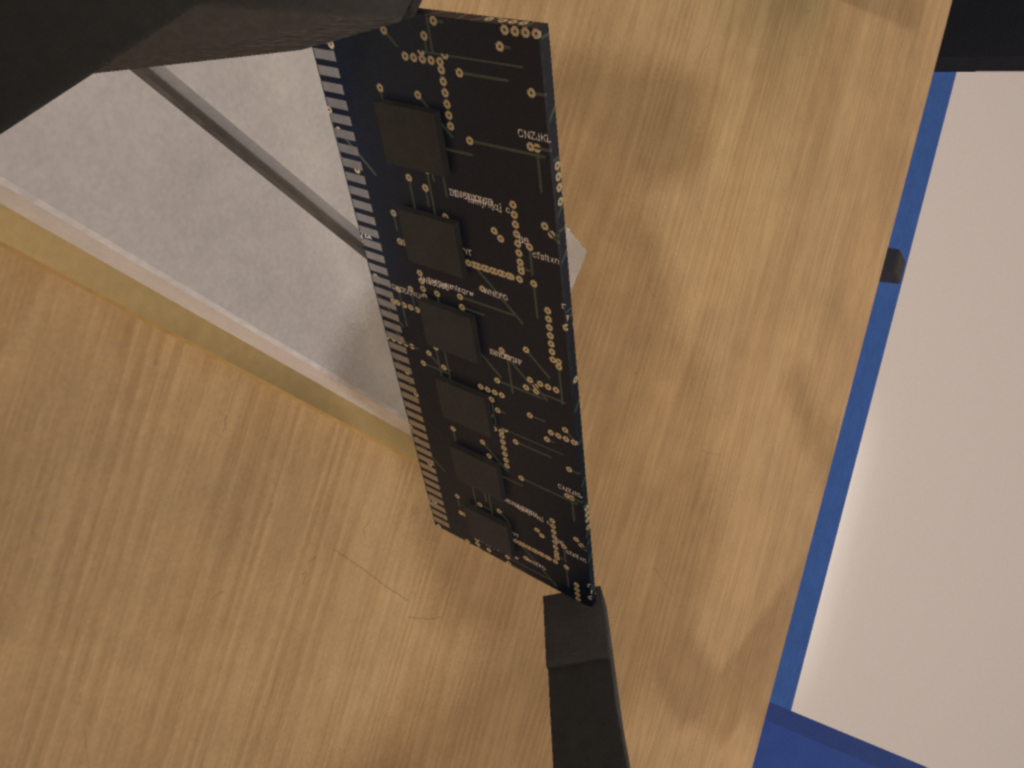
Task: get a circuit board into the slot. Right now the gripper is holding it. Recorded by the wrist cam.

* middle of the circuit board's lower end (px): [385, 318]
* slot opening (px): [336, 223]
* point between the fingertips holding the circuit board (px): [497, 358]
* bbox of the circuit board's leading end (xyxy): [303, 15, 437, 515]
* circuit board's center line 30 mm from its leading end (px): [549, 381]
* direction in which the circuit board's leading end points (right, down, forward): [-0.79, -0.32, 0.52]
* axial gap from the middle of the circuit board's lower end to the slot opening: 5.5 mm
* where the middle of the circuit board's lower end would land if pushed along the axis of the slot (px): [359, 313]
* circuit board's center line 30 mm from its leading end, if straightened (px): [552, 354]
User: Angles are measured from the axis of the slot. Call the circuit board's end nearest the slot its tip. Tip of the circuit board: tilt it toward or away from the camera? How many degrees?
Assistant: Away, 2°
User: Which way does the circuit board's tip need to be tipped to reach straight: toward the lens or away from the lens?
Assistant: Away from the lens, by 2°.
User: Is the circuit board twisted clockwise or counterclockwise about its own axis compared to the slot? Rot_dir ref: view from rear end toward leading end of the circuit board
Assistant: clockwise
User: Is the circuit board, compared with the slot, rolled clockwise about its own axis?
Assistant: yes
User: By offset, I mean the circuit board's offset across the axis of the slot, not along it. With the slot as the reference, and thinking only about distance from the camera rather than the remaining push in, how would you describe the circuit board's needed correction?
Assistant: Closer to the camera
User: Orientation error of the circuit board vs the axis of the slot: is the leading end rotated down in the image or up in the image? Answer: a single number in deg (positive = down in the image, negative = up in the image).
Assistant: -7
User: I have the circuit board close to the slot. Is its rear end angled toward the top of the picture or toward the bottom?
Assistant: Bottom
